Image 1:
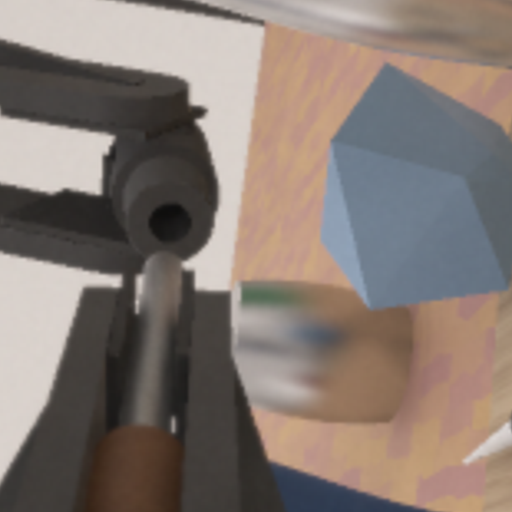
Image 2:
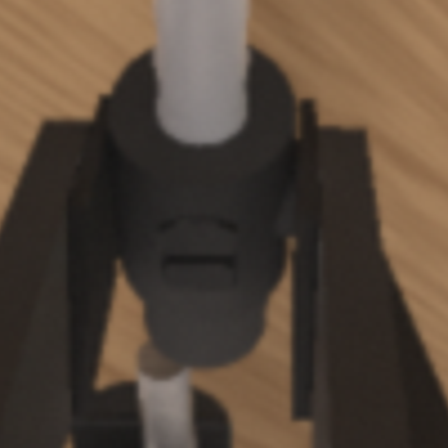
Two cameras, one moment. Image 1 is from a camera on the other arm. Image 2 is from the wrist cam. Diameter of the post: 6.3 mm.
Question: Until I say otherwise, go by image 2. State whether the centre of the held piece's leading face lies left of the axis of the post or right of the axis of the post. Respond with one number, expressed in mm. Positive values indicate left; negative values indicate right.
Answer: -5.3
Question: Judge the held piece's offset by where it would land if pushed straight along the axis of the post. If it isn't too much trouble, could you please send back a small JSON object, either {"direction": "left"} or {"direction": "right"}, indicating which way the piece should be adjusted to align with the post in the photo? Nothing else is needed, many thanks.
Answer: {"direction": "left"}
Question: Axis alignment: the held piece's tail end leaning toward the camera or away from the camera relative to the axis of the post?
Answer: toward
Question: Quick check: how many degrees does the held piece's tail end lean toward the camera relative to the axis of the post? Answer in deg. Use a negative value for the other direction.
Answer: 5
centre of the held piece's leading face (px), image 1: [170, 223]
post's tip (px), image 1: [164, 270]
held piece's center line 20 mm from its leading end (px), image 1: [164, 185]
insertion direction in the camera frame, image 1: [0.07, 0.46, -0.88]
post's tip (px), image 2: [162, 358]
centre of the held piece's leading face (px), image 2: [205, 316]
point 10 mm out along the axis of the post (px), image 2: [158, 308]
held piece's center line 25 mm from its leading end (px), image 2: [203, 192]
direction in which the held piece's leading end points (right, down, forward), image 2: [-0.09, 0.48, 0.87]
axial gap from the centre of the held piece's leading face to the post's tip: 7.9 mm
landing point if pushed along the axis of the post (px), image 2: [207, 356]
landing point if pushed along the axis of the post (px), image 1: [168, 238]
